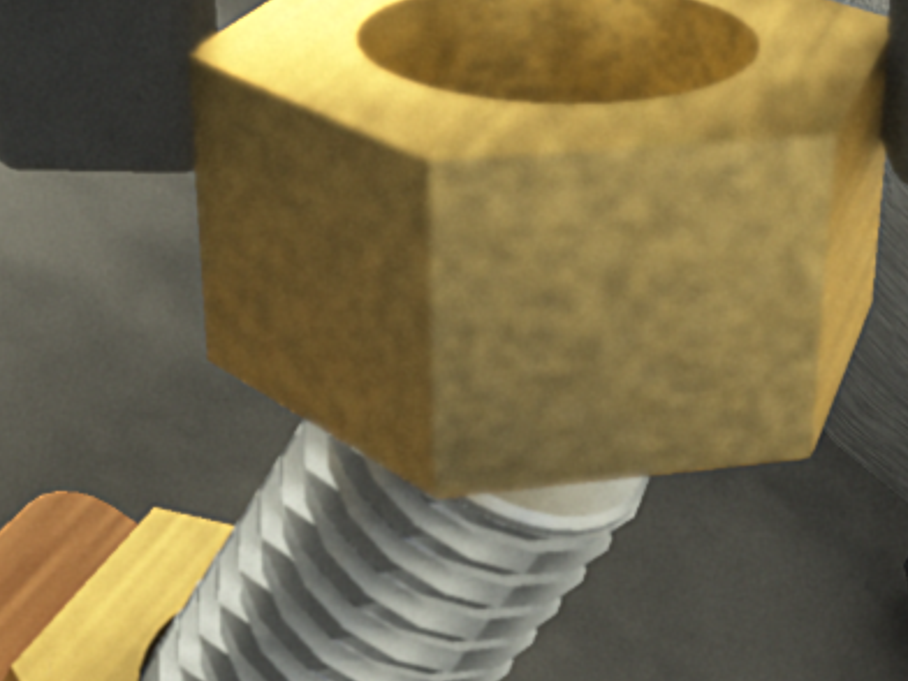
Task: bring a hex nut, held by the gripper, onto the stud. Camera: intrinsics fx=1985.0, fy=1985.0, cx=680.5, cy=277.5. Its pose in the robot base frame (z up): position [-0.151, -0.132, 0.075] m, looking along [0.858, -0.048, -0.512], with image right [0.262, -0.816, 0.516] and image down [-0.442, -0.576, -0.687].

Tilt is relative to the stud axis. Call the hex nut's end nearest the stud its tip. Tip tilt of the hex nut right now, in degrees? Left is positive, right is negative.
-31°

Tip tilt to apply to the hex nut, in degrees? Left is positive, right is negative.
+31°

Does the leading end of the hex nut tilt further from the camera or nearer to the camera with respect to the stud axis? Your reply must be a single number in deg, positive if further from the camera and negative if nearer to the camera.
-3

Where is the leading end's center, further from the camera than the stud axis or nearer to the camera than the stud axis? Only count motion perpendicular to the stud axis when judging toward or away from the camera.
Nearer

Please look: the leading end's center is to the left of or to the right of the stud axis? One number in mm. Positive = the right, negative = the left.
-0.2

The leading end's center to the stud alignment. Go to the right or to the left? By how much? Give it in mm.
Right, 0.2 mm

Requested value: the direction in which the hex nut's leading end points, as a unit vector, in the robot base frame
[-0.05, -0.51, -0.86]

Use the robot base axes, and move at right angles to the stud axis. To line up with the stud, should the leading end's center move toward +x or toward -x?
+x

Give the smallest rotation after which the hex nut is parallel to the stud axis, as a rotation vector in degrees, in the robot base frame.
[31, -3, 0]

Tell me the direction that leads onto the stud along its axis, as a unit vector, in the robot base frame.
[0.00, 0.00, -1.00]

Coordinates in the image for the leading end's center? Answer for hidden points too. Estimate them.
(554, 334)

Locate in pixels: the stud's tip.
(515, 395)

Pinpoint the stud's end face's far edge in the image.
(564, 326)

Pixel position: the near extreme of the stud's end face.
(458, 475)

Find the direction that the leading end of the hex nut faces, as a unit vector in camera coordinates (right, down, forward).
[-0.04, 0.91, 0.42]

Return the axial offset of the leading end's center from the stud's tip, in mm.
8.7 mm

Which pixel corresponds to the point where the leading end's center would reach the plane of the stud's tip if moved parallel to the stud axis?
(480, 436)
